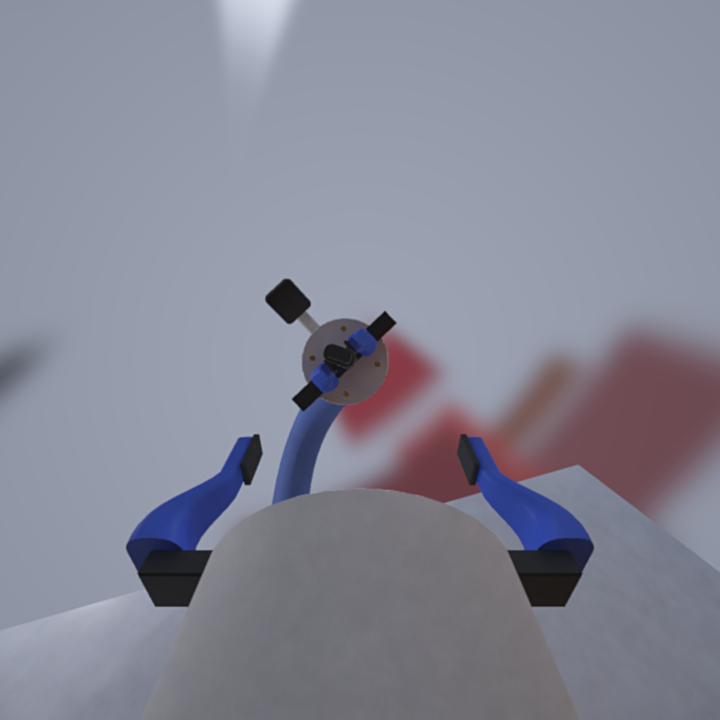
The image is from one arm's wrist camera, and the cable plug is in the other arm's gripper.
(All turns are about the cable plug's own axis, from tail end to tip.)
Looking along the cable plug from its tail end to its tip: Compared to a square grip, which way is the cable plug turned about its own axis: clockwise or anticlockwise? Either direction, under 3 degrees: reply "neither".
clockwise
